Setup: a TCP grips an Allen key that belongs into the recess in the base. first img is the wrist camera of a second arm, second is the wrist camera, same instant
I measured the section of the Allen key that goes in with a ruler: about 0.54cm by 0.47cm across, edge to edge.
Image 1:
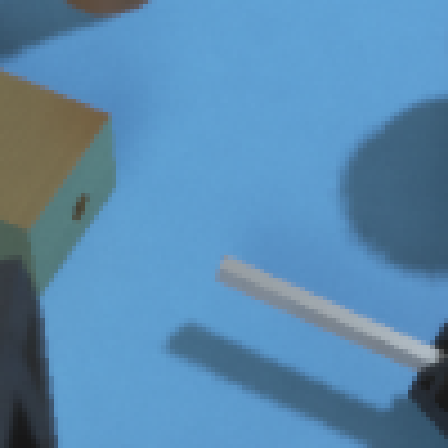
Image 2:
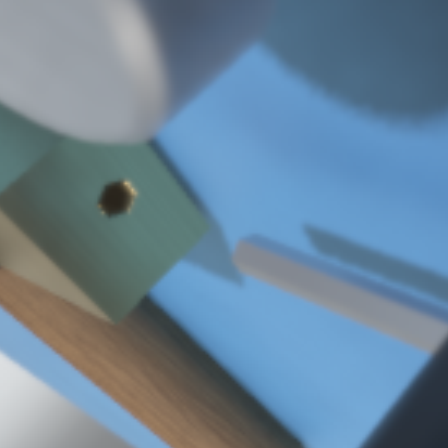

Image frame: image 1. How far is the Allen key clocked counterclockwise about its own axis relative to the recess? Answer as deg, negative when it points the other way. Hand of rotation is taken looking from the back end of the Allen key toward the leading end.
0
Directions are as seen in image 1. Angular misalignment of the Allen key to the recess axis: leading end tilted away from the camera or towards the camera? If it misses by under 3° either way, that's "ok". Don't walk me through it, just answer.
ok
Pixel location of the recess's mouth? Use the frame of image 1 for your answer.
(80, 206)
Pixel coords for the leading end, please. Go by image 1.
(220, 267)
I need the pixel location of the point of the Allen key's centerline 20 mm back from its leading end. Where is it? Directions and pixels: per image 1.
(325, 314)
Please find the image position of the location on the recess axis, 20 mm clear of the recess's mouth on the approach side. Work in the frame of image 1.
(180, 250)
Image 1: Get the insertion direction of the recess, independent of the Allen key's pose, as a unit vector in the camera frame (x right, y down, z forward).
[-0.86, -0.38, 0.35]
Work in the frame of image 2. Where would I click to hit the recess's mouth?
(117, 199)
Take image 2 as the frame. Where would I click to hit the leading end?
(246, 251)
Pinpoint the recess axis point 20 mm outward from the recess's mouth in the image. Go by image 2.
(207, 235)
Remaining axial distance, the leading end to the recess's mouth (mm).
28 mm
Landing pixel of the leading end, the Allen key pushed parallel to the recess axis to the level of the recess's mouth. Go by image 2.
(117, 199)
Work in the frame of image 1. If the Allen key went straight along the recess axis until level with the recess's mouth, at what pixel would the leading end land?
(80, 206)
